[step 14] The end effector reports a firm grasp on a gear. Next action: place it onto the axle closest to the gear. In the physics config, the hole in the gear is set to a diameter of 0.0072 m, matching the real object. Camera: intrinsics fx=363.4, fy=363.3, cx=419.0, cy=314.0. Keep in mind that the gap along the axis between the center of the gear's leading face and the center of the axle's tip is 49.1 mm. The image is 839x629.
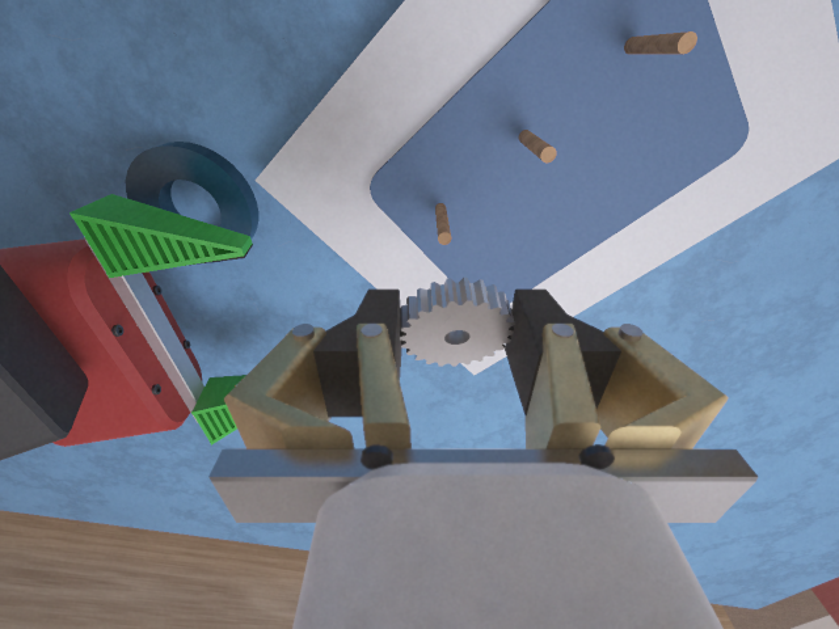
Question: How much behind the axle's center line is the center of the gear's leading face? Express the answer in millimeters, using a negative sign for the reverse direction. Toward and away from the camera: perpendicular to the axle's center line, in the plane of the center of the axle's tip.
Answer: +2.6
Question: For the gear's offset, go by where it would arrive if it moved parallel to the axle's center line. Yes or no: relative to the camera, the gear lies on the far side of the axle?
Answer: Yes
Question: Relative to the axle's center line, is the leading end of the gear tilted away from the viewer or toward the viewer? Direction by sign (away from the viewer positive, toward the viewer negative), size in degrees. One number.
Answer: -17
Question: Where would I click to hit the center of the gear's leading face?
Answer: [454, 315]
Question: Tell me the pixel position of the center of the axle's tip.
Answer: [444, 238]
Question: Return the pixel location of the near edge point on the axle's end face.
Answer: [443, 232]
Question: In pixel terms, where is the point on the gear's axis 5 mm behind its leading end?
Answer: [456, 329]
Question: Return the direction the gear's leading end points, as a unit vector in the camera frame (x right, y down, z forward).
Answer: [-0.04, -0.79, 0.61]
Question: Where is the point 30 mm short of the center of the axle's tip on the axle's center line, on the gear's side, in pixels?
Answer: [449, 275]
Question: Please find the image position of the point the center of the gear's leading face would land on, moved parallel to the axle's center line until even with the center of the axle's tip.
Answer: [444, 244]
